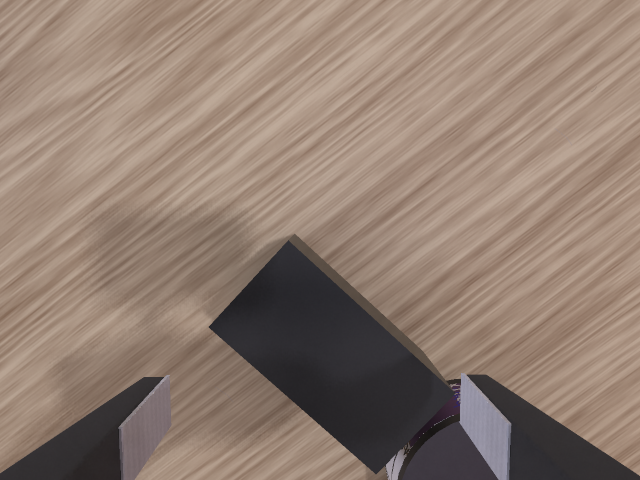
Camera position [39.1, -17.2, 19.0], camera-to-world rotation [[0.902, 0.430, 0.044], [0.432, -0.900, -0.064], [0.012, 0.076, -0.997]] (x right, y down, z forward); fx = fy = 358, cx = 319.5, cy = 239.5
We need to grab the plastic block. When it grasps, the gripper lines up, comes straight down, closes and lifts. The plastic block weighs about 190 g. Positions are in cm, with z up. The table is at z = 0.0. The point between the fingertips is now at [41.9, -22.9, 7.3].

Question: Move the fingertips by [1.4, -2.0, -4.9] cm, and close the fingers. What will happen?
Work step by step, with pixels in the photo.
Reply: Open fingertips: [222, 396] and [426, 394]
Their height above the table: 2.5 cm
Way in: a finger hits the plastic block at [442, 400].
Answer: A finger hits the plastic block on the way in.
